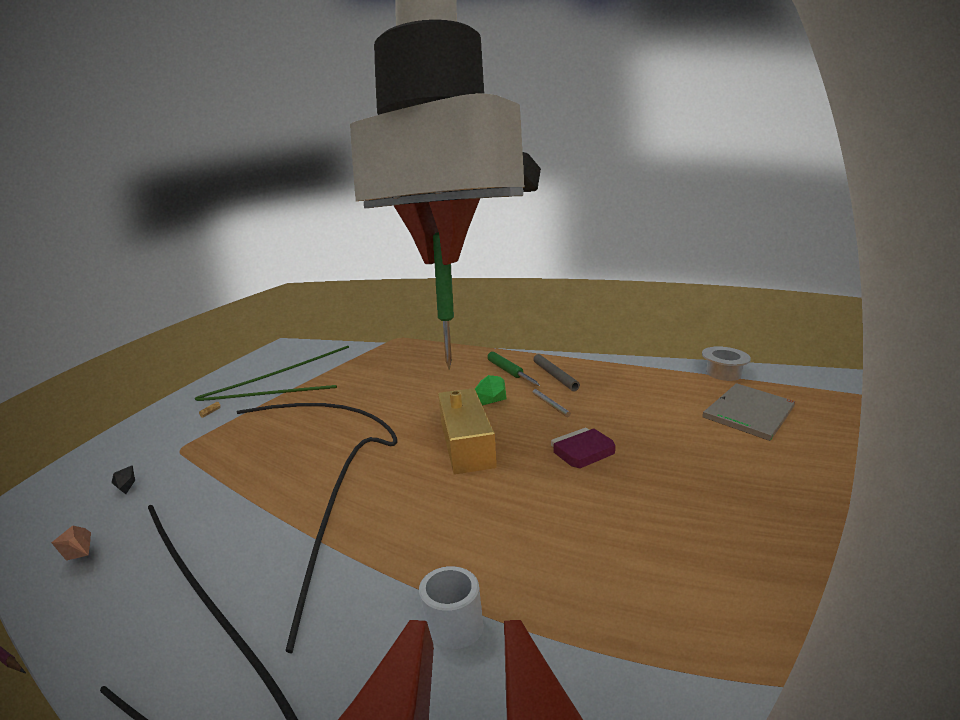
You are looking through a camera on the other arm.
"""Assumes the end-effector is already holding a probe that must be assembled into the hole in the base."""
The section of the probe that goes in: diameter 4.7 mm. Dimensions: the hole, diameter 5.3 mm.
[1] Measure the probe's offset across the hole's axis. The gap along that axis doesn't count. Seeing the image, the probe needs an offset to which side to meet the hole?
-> The right
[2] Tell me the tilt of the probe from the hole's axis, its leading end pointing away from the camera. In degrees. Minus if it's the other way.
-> -4
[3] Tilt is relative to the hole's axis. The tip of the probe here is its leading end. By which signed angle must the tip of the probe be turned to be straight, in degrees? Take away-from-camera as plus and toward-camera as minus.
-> +4°
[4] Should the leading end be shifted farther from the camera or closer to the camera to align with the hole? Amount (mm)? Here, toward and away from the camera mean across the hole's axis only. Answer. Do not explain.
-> 1 mm closer
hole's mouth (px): x=455, y=392
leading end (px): x=449, y=369
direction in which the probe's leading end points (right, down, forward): [0.04, 0.96, 0.28]
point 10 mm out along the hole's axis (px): x=454, y=380
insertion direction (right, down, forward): [0.06, 0.94, 0.35]
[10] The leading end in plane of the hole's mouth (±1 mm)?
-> no
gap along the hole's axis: 18 mm
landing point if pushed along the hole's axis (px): x=451, y=392
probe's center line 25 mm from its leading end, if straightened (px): x=446, y=337
